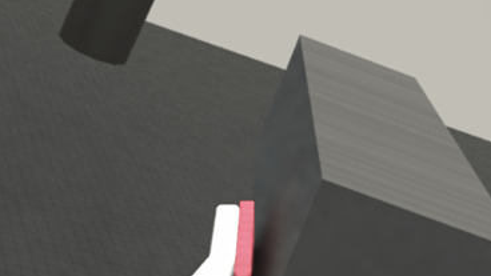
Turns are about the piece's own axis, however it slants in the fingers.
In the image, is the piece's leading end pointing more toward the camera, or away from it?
away

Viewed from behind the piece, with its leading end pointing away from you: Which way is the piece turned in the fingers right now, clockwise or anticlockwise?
clockwise

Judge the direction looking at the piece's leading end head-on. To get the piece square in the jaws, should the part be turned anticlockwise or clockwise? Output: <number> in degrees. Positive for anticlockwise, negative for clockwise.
-21

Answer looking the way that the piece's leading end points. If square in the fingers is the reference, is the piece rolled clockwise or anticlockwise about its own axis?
clockwise

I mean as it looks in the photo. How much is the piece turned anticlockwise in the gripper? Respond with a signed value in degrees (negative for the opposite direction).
-21
